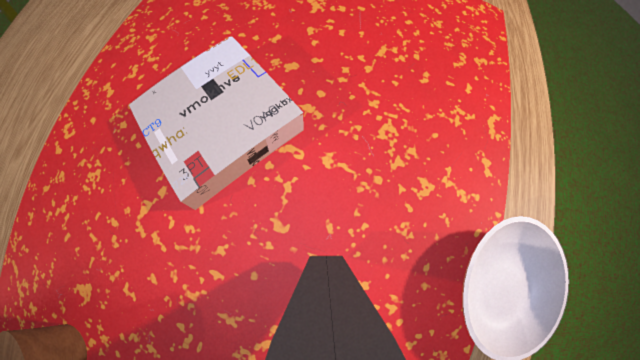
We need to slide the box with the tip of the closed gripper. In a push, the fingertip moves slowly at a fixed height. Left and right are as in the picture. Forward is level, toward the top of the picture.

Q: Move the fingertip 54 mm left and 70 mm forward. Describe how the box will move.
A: It slides along with almost no turn.
